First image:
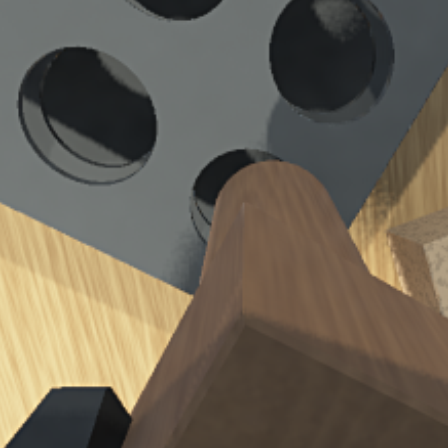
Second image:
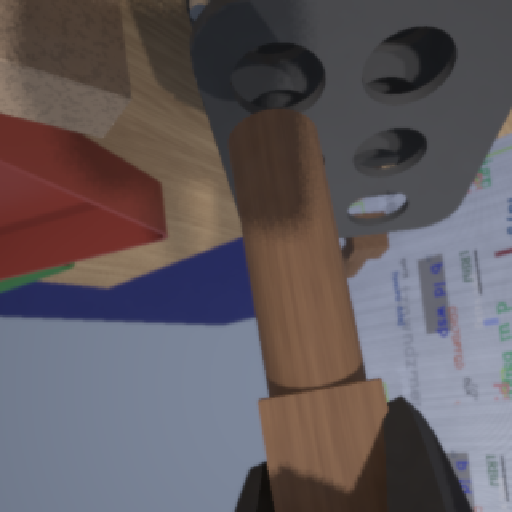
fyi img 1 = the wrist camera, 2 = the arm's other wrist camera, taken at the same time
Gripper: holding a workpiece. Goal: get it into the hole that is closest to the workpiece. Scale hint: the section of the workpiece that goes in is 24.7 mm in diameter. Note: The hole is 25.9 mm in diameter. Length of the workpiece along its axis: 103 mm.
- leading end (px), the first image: [275, 224]
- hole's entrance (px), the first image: [250, 209]
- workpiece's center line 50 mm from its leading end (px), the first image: [288, 307]
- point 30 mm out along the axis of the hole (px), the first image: [257, 249]
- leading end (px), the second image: [273, 142]
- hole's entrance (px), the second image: [278, 84]
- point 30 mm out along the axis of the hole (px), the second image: [292, 183]
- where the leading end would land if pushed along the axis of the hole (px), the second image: [267, 94]
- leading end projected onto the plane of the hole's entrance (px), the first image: [270, 205]
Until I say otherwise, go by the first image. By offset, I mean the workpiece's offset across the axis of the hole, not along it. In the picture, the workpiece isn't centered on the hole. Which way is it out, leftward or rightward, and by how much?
Rightward, 5 mm
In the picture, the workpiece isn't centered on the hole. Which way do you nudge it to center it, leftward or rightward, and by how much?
Leftward, 5 mm
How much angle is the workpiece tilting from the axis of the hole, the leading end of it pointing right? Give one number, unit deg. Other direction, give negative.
+2
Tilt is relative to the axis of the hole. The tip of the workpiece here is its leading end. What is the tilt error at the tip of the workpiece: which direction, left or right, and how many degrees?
Right, 2°
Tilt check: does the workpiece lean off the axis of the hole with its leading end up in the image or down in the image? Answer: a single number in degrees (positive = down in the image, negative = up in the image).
+2
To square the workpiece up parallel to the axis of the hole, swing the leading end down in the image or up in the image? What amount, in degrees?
up, 2 degrees
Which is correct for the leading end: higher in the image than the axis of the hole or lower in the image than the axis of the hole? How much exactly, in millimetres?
higher, 1 mm
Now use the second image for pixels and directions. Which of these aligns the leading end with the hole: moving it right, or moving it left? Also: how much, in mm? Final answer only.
right, 3 mm
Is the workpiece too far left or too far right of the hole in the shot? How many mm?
Left, 3 mm
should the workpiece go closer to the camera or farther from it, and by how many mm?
closer to the camera, 3 mm
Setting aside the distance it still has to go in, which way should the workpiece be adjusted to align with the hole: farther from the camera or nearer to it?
Nearer
